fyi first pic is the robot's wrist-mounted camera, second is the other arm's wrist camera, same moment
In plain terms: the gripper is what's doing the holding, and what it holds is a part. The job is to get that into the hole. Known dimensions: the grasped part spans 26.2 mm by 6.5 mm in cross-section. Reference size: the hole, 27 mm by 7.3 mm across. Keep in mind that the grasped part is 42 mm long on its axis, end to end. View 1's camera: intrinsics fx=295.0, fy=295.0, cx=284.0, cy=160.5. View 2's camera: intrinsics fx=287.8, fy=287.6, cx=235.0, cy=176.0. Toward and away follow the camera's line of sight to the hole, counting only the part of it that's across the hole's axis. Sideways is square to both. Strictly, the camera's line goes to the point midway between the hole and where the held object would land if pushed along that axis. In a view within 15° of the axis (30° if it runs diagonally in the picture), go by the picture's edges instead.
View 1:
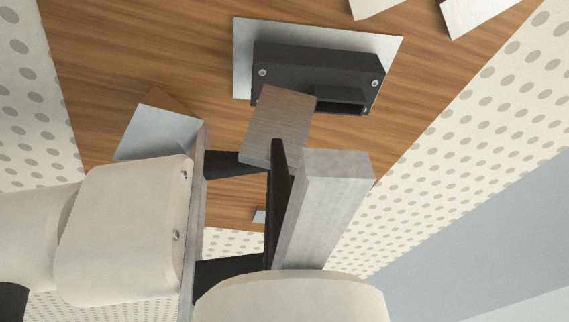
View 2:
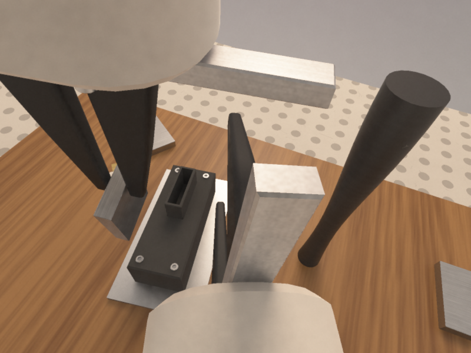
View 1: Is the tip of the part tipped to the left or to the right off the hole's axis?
right

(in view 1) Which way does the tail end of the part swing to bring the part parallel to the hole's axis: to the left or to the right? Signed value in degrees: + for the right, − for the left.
16

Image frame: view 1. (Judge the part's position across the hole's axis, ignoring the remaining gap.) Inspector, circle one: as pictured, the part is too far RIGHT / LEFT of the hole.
Left

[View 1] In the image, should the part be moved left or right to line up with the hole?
Right

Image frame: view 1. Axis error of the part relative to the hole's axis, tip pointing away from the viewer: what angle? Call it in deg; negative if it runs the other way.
-4

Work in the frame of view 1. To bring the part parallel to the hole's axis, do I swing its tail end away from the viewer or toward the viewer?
toward

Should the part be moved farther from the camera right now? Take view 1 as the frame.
Yes

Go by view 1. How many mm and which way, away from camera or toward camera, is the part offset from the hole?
24.4 mm toward the camera.
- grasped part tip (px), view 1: (289, 94)
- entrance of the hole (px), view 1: (339, 107)
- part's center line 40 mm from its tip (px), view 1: (270, 161)
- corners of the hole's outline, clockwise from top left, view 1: (317, 100), (364, 104), (360, 114), (314, 111)
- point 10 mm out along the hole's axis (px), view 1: (342, 119)
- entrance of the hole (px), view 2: (180, 185)
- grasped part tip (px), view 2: (132, 214)
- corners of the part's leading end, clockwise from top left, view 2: (136, 189), (148, 193), (129, 241), (116, 237)
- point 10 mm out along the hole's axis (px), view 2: (179, 175)
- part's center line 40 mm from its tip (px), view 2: (117, 187)
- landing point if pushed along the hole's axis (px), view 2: (137, 225)
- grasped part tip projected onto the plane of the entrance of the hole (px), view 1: (288, 81)
